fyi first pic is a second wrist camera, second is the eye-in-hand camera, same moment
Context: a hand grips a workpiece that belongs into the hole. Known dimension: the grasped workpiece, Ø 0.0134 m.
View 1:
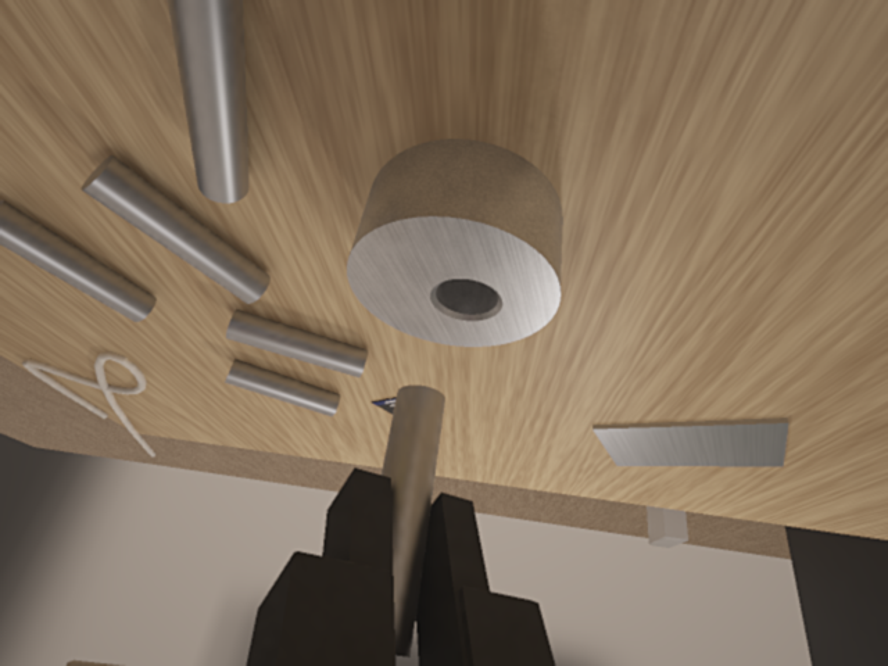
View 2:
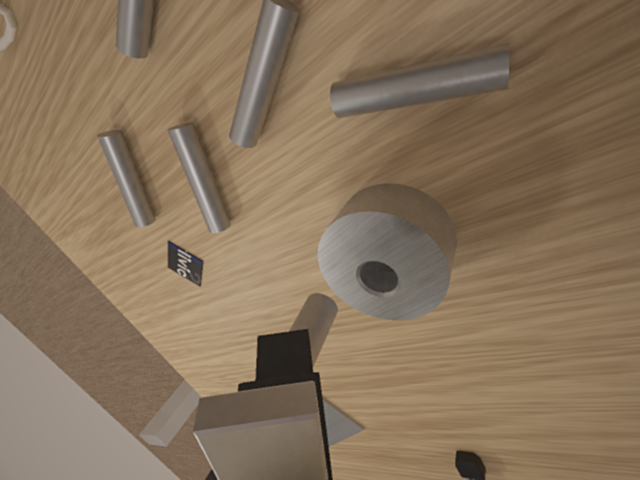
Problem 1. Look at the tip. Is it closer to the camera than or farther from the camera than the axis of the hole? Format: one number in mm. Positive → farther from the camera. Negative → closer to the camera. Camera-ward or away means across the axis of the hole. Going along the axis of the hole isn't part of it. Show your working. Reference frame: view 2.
View 2: tip at (322, 305), hole at (377, 279)
View 1: tip at (421, 396), hole at (466, 301)
Let g be the gap along the axis, d the offset away from view 2's camera, and s the offset to the right in view 2
s ≈ -15.3 mm
In view 2 it looks 18.9 mm out along the axis: 0.68 g + 0.73 d + 0.05 s = 18.9
In view 1 it looks -8.1 mm across the axis (right is positive): 0.67 d + 0.74 s = -8.1
Solving: g = 23.8 mm, d = 4.8 mm
Answer: 4.8
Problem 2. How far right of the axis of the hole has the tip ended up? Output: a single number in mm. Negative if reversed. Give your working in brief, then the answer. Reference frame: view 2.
Tip at (322, 305), hole at (377, 279)
Gap along the axis ≈ 24.0 mm
Pushed straight in, it lands at (343, 270)
Its miss has a component of 34.9 px left
Scale that way ≈ 2.28 px/mm
Offset = 34.9 / 2.28 = 15.3 mm
Answer: -15.3
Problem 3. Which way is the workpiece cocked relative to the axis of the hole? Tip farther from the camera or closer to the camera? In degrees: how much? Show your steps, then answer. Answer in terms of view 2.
If it were straight, the workpiece would be seen about 51° from end-on
It's seen about 49° from end-on
Its tail end leans 51 - 49 = 2° closer to the camera, so its tip points farther from the camera
Answer: 2° farther
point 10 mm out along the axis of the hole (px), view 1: (461, 332)
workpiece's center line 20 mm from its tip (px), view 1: (409, 467)
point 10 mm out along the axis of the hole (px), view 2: (370, 294)
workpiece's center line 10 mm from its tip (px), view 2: (313, 324)
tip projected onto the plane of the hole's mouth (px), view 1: (435, 322)
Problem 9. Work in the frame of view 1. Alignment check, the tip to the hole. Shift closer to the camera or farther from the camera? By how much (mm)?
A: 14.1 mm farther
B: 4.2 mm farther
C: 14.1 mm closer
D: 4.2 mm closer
C
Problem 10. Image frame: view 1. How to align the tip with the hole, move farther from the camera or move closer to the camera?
closer
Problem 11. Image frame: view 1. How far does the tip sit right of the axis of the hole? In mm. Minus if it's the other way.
-7.6
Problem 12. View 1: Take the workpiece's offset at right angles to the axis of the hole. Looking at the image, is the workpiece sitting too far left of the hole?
Yes
